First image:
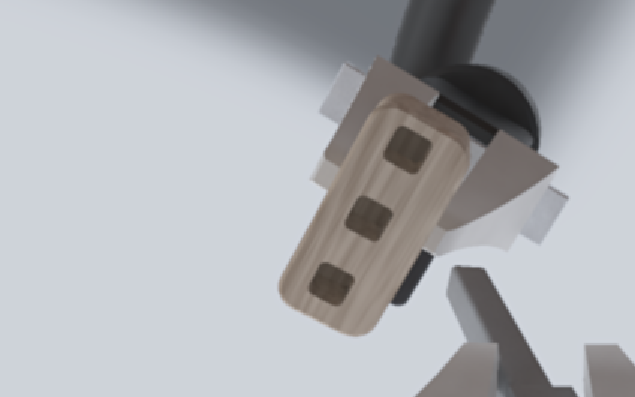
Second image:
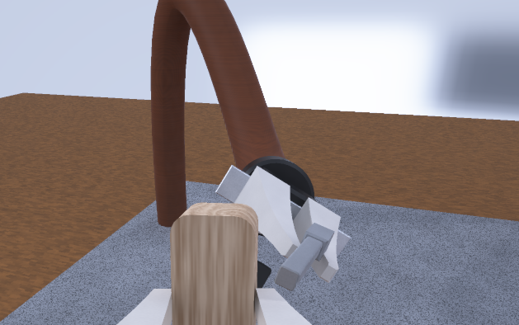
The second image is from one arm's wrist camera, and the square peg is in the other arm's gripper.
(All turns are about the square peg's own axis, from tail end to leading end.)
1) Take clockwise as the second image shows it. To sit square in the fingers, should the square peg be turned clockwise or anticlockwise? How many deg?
Clockwise, 14°
